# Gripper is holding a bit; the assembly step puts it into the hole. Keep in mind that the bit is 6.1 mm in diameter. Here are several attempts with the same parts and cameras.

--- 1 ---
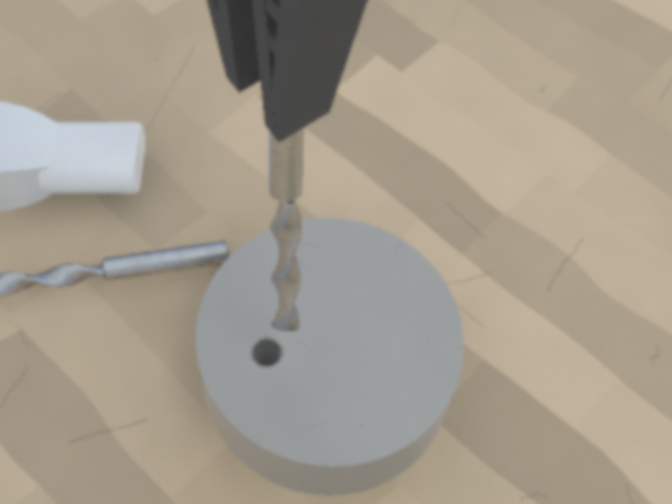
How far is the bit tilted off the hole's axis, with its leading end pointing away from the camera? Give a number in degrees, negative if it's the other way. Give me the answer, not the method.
-10

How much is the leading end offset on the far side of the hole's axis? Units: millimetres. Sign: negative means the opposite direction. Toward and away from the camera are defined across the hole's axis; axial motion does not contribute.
-2.3

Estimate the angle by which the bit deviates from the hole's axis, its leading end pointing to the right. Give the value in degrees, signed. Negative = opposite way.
-1

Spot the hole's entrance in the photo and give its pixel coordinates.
(266, 351)

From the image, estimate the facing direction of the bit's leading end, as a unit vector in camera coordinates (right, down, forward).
[-0.01, 0.74, 0.67]

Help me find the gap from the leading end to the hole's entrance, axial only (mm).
17.1 mm

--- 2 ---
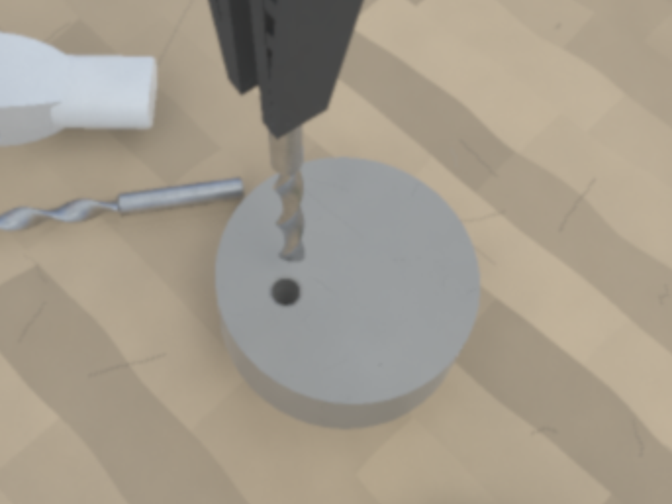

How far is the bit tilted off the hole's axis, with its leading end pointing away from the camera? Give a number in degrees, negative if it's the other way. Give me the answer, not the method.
0

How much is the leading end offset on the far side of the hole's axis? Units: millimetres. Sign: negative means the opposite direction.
+4.3

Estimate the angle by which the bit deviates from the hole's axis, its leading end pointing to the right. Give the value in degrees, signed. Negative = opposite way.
+3

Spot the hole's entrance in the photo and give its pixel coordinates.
(285, 290)

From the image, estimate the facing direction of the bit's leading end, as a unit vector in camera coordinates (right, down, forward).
[0.02, 0.54, 0.84]

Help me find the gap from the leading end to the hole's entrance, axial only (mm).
9.6 mm

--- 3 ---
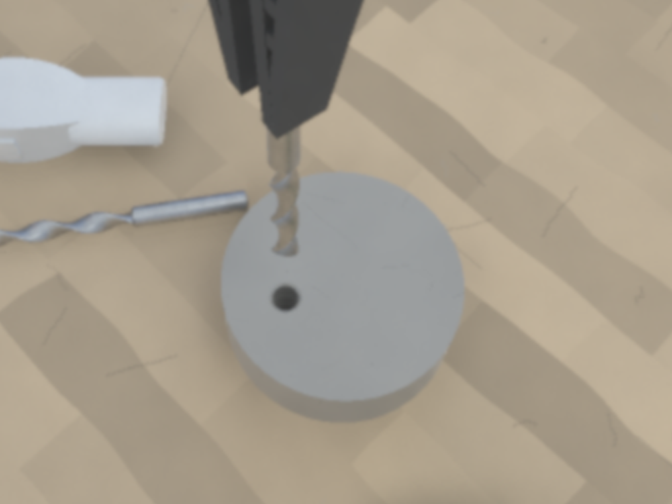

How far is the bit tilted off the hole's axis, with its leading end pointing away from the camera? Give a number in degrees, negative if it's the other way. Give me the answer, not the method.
0

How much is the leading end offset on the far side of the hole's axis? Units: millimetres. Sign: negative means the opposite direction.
0.0

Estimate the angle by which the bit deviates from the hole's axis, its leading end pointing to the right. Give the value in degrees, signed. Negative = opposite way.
0

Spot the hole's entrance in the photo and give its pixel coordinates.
(285, 297)

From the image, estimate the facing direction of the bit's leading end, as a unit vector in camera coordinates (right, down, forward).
[0.00, 0.52, 0.85]

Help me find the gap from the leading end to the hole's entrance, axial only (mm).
28.2 mm

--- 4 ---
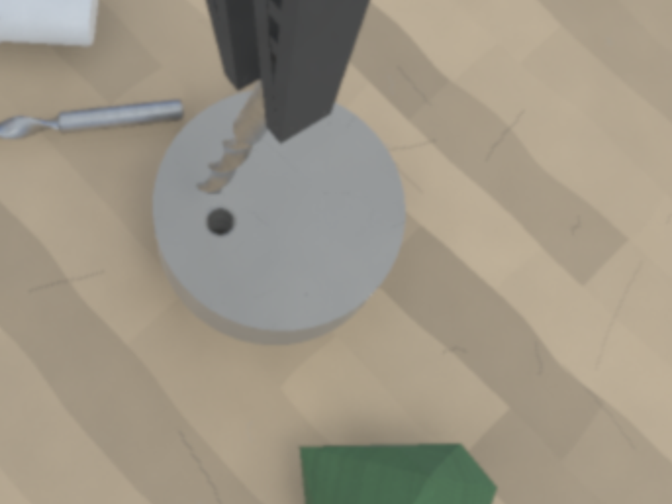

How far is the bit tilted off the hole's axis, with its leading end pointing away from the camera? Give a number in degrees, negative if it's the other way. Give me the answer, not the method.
+3

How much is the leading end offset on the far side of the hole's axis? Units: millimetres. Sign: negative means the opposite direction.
+4.0

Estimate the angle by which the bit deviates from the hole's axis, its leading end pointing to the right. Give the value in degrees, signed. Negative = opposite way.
-10

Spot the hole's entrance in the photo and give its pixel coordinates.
(220, 220)

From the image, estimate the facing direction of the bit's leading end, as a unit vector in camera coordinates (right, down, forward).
[-0.26, 0.32, 0.91]

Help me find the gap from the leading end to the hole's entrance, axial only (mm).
12.1 mm

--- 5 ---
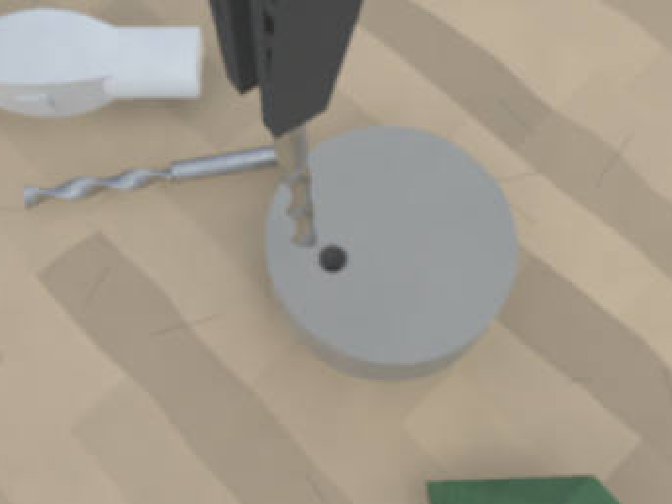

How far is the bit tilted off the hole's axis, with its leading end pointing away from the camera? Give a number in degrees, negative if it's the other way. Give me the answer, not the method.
-3

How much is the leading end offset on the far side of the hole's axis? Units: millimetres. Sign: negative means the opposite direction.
-2.3

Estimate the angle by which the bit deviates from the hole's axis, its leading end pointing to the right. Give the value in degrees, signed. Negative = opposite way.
+2

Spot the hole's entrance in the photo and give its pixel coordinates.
(332, 257)

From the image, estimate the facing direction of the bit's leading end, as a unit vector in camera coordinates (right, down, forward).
[0.07, 0.49, 0.87]

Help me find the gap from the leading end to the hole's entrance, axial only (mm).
17.9 mm

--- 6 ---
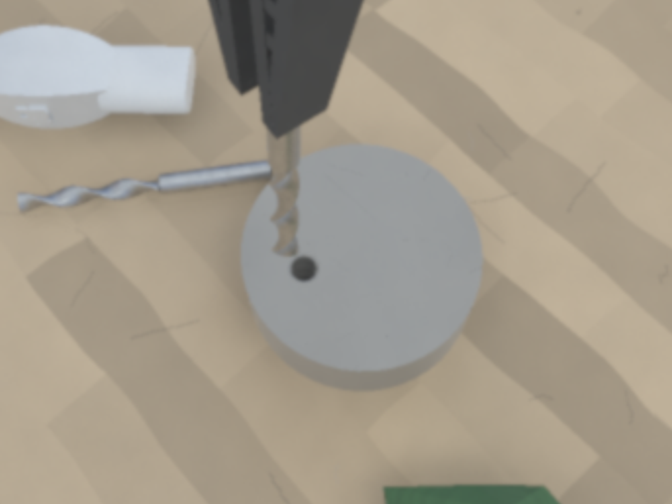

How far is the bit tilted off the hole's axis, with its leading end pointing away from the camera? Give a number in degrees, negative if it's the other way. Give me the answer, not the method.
-2

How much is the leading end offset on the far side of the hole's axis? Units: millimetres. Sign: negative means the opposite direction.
-5.9

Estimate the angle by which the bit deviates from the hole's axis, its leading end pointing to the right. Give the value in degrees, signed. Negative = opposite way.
-3

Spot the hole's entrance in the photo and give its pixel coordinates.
(303, 267)

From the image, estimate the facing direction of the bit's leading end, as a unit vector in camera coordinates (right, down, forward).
[0.00, 0.52, 0.85]

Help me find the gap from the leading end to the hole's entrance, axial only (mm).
27.9 mm

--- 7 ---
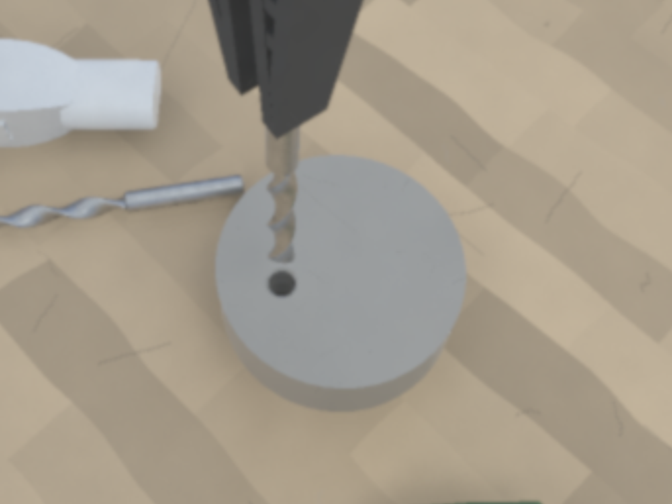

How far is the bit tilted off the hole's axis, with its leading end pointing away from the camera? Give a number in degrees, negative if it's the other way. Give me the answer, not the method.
-1

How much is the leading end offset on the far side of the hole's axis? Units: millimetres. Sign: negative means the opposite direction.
-2.3

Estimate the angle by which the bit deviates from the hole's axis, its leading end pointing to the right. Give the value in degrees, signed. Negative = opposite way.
-1

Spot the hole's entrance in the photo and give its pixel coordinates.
(281, 282)

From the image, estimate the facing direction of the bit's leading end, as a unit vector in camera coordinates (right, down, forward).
[-0.01, 0.55, 0.84]

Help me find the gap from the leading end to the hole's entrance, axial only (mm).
20.3 mm

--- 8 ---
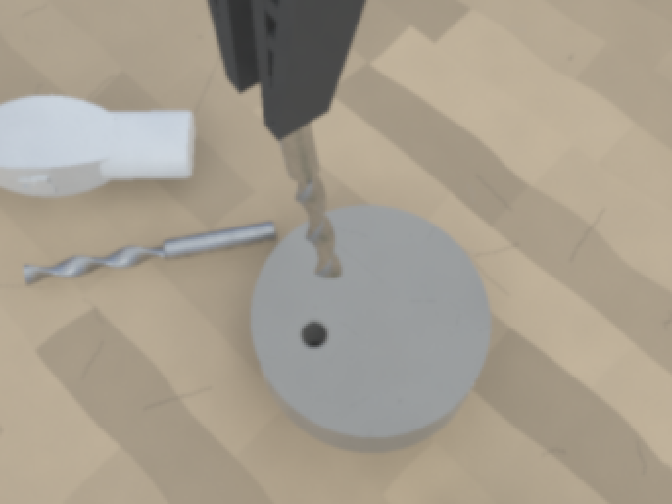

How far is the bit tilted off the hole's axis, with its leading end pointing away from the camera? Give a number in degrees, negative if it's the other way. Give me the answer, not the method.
-7

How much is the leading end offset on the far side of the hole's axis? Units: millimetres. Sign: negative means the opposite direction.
+1.7

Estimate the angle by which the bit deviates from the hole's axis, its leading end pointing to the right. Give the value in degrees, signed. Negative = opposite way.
+5

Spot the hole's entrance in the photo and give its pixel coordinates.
(313, 333)

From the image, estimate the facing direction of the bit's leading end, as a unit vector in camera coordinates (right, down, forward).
[0.15, 0.59, 0.80]

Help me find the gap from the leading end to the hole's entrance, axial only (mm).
38.4 mm
